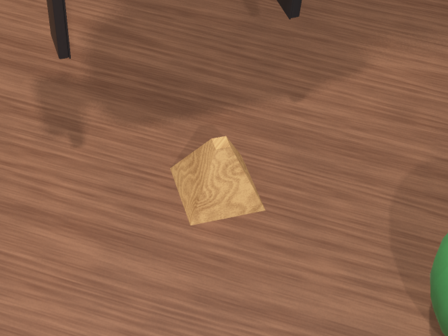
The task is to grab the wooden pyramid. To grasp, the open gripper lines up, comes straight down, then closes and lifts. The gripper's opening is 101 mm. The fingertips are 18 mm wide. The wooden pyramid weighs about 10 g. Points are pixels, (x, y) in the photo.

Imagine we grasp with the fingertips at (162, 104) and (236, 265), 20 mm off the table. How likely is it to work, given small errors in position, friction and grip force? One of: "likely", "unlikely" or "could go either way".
could go either way
